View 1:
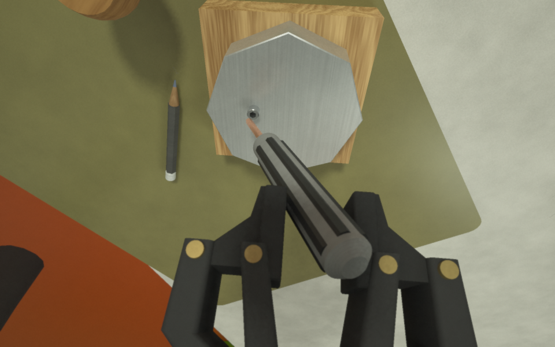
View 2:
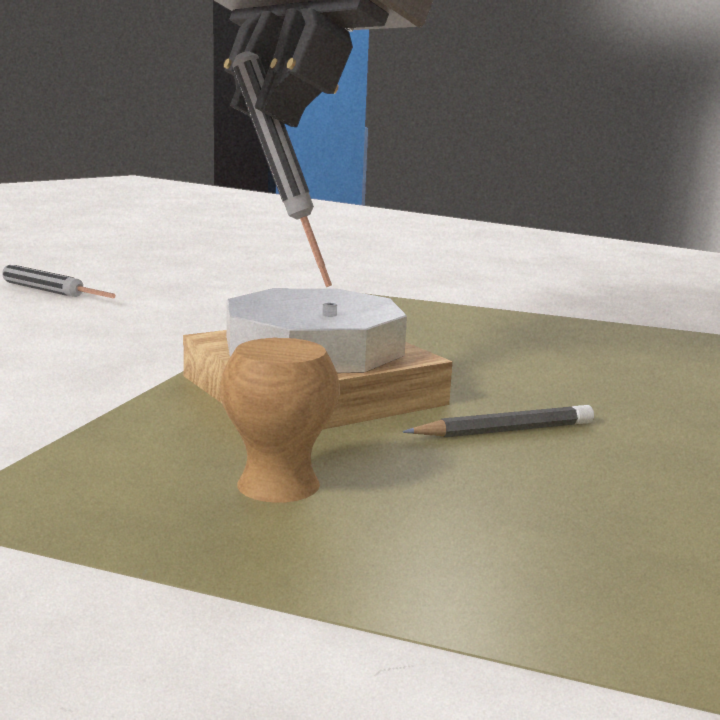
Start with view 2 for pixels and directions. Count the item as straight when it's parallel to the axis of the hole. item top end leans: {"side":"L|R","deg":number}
{"side":"L","deg":22}
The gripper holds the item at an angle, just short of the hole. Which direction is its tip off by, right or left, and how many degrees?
Right, 22 degrees
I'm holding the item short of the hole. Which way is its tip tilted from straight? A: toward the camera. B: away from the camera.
A
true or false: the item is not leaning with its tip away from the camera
true
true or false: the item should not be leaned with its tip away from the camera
false
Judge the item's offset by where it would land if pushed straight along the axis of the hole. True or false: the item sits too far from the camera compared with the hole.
False
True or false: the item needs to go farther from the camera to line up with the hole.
True
